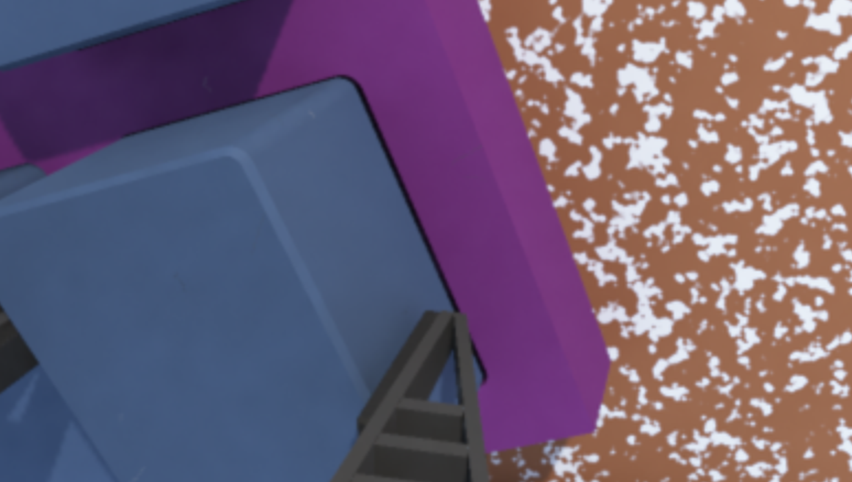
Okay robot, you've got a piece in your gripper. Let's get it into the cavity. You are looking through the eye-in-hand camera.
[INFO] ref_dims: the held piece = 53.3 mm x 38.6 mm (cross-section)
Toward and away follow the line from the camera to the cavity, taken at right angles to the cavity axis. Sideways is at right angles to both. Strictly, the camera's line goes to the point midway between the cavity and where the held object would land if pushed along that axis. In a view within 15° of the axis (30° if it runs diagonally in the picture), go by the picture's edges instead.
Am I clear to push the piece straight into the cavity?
Yes. It's lined up and straight, so push it straight in.
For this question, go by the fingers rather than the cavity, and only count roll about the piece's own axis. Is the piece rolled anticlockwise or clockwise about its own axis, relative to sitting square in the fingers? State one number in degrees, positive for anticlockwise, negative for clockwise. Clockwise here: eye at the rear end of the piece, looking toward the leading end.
23
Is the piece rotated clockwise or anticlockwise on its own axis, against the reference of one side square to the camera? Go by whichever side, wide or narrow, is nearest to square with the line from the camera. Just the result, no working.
clockwise
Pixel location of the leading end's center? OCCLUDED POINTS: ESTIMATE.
[310, 267]
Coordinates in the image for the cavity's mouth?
[311, 267]
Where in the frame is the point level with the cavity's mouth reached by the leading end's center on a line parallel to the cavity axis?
[310, 266]
